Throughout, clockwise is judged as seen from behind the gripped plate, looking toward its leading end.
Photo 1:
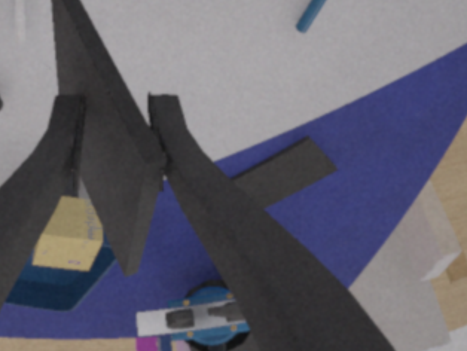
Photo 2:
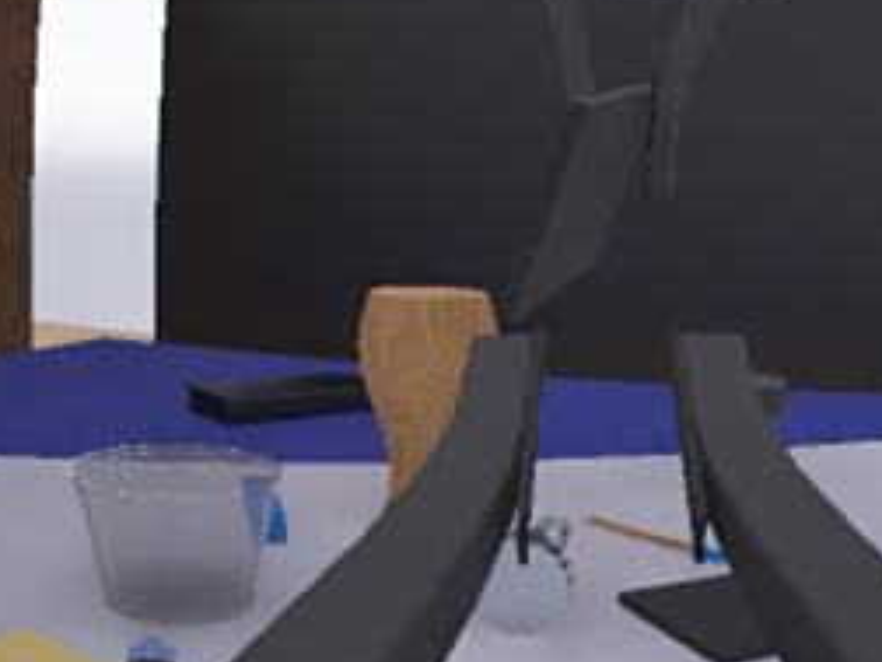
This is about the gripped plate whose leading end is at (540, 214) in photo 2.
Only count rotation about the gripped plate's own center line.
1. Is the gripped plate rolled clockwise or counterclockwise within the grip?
Counterclockwise
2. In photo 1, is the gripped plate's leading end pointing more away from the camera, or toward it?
Away
